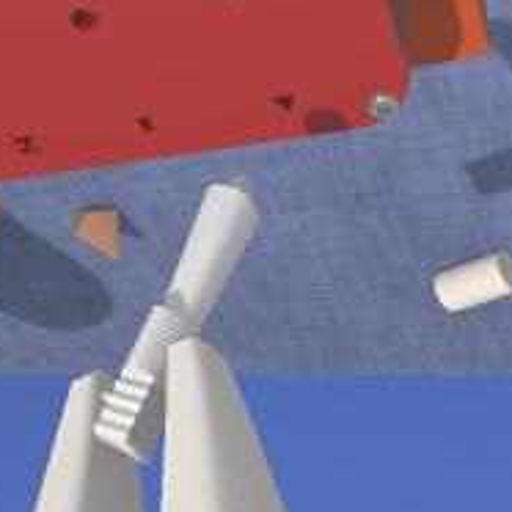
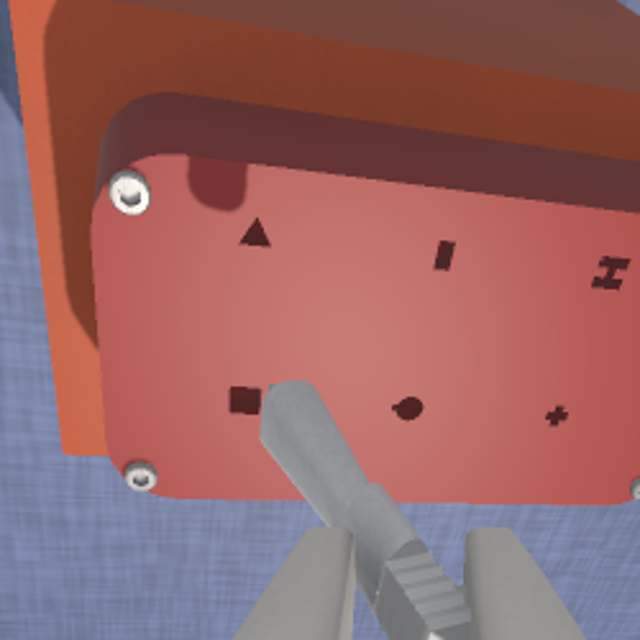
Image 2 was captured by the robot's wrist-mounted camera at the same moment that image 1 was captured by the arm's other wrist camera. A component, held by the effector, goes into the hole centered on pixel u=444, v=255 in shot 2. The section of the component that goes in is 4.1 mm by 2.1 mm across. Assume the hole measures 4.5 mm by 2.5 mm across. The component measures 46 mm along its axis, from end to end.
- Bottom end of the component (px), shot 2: [275, 396]
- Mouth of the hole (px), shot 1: [146, 125]
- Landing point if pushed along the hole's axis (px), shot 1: [264, 67]
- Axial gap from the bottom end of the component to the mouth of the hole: 27.2 mm
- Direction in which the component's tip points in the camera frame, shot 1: [0.43, -0.77, 0.46]

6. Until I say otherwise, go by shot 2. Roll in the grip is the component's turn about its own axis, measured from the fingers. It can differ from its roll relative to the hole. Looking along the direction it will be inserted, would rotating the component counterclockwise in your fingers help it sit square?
Yes

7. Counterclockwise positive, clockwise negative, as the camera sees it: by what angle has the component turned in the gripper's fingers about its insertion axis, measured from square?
-12°
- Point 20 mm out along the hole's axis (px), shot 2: [478, 321]
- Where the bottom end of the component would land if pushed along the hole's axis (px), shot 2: [257, 296]
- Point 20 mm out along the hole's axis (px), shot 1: [125, 202]

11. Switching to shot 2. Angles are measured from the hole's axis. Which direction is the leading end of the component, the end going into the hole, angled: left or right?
left

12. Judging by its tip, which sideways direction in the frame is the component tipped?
Left
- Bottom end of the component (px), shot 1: [244, 182]
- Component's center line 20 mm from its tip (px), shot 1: [195, 286]

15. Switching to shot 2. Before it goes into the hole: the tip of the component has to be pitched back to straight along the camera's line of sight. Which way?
Away from the lens

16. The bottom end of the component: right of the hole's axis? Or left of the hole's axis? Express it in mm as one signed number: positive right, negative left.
-29.1

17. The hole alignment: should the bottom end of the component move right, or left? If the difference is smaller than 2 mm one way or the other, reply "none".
Right
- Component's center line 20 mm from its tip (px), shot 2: [337, 488]
